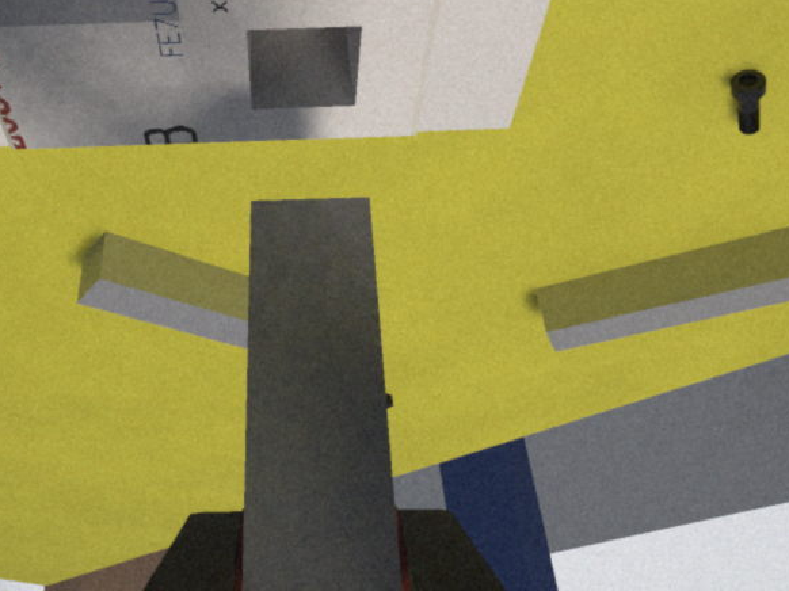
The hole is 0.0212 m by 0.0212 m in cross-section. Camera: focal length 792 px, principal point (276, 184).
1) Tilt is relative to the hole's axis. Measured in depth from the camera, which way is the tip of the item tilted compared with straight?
Toward the camera

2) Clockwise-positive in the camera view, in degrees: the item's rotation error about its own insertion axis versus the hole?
-2°

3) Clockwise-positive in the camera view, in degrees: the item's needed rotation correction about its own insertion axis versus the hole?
2°

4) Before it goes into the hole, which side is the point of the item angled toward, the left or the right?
It's angled toward the right.

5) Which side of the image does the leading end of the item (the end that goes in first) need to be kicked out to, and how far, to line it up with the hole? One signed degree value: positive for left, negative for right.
2°

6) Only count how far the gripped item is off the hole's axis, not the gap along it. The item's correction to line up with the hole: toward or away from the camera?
Toward

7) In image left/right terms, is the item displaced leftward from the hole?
Yes

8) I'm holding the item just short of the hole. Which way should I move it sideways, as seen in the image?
Right.
